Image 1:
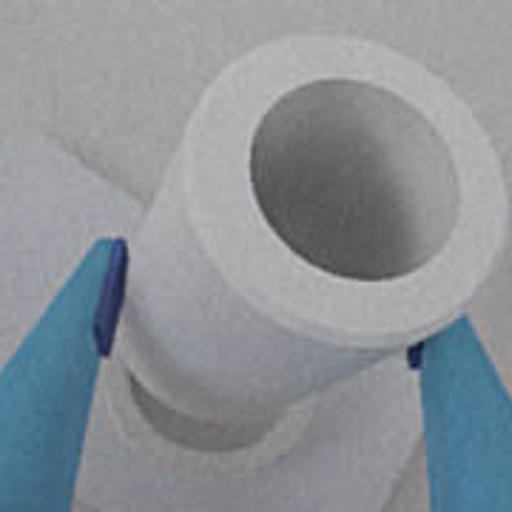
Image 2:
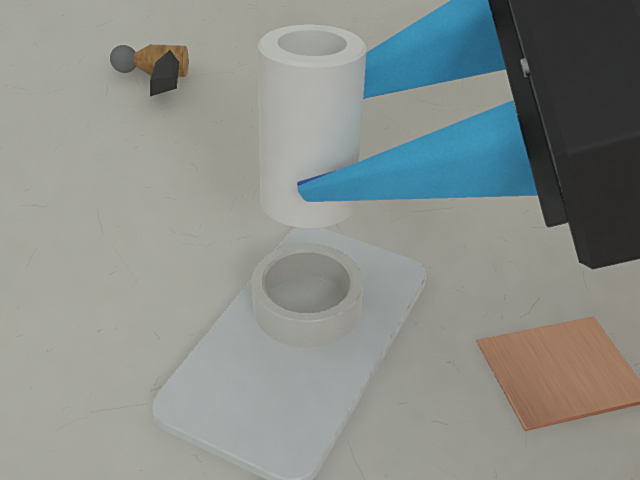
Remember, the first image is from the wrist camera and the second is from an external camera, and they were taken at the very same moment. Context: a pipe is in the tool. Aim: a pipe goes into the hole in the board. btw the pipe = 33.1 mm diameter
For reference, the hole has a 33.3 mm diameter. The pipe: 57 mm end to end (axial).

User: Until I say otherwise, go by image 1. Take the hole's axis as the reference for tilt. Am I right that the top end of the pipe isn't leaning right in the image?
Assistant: No

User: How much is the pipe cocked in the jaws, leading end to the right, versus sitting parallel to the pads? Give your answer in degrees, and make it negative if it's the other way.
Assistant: -18

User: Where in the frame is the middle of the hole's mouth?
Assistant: (214, 372)

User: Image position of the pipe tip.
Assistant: (222, 318)

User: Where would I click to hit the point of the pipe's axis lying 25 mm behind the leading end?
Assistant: (267, 272)

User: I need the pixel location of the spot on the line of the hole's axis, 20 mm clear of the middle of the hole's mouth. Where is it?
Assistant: (226, 350)

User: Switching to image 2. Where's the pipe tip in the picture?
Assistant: (308, 200)

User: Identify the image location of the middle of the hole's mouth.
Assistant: (307, 279)

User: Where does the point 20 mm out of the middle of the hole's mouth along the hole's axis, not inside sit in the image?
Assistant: (307, 241)

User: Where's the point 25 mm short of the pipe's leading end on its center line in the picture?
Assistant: (309, 136)

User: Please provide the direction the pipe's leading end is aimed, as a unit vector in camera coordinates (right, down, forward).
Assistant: [-0.03, 0.81, 0.58]

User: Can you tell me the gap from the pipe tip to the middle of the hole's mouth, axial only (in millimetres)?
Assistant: 42

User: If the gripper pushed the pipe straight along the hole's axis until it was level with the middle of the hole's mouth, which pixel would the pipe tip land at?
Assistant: (307, 285)

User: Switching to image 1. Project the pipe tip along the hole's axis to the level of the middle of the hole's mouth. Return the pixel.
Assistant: (198, 370)
